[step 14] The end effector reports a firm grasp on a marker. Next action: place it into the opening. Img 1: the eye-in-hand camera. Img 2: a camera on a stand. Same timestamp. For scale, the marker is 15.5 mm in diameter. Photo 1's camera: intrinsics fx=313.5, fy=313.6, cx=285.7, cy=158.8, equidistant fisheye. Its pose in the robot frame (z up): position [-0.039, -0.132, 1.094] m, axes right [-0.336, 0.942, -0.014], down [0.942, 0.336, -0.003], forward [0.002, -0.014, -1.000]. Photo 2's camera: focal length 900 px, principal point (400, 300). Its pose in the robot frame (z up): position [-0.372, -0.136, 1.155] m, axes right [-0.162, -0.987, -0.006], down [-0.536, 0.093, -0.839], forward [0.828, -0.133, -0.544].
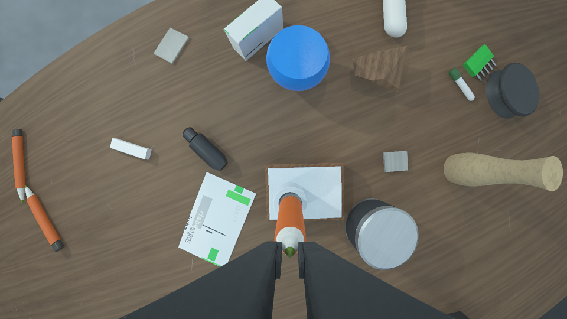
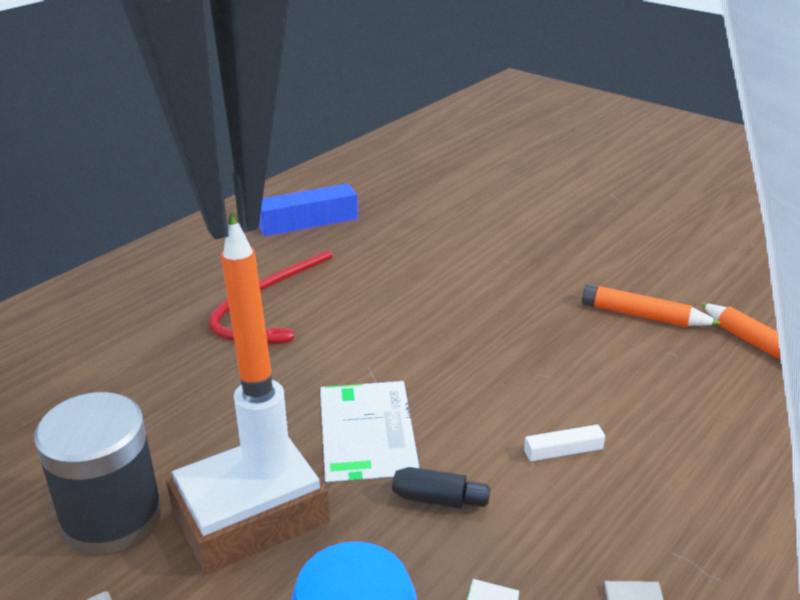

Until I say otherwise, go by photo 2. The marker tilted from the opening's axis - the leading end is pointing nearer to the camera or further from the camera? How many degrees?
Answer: nearer, 5°
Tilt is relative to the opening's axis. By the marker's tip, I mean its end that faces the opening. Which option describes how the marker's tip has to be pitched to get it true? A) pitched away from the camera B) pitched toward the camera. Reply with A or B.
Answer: A
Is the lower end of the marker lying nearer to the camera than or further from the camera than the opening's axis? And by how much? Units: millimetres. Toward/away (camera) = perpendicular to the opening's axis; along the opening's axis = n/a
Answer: nearer, 0.4 mm
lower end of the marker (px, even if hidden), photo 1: (290, 203)
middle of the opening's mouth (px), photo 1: (290, 203)
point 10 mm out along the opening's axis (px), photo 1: (290, 205)
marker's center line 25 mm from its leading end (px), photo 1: (290, 212)
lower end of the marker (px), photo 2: (257, 389)
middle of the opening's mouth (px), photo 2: (258, 393)
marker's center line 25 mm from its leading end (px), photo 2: (251, 347)
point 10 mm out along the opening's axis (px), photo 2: (256, 377)
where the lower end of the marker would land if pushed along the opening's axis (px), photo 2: (258, 393)
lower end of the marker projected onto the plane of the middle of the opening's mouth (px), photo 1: (290, 203)
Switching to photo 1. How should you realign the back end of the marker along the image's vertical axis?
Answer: Tilt it up
